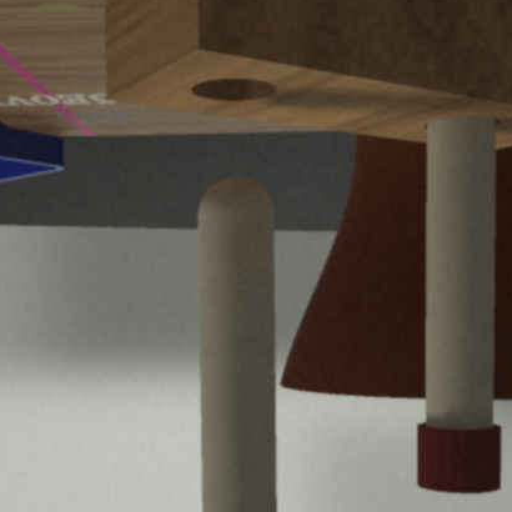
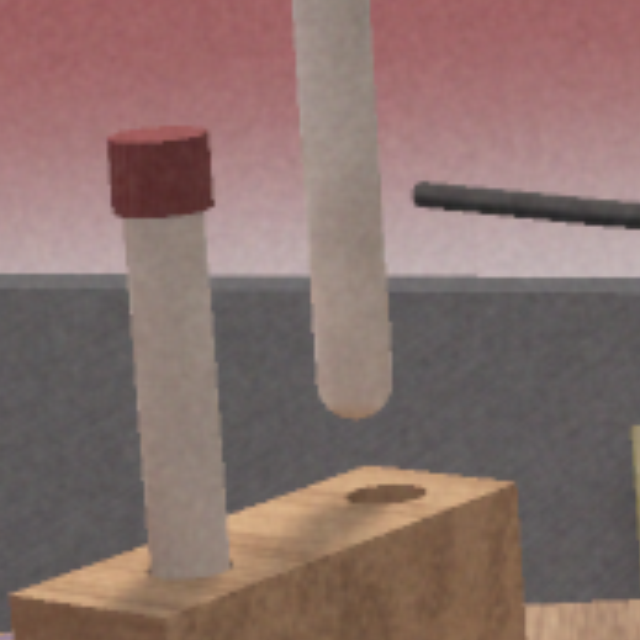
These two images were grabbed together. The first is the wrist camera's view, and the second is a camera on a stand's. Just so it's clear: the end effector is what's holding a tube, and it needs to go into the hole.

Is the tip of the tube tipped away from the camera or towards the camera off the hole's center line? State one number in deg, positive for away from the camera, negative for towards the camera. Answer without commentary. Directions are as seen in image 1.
0
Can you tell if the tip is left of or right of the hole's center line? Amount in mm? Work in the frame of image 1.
right, 0.1 mm
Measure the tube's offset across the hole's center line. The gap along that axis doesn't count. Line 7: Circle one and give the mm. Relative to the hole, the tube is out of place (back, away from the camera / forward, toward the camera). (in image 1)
Back, away from the camera, 2.8 mm
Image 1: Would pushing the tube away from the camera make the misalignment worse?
Yes
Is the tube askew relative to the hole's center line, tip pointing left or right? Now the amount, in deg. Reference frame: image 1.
0 degrees
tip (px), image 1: (235, 178)
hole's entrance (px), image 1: (234, 90)
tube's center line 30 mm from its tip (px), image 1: (238, 434)
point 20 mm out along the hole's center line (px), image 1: (235, 267)
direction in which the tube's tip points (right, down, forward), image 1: [-0.01, -1.00, -0.05]
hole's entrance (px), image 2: (386, 494)
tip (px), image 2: (357, 417)
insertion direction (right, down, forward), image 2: [0.06, 0.98, 0.17]
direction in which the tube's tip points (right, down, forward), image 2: [0.06, 0.98, 0.18]
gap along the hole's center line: 9.4 mm
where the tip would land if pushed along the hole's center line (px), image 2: (362, 495)
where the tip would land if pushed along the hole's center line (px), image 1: (235, 96)
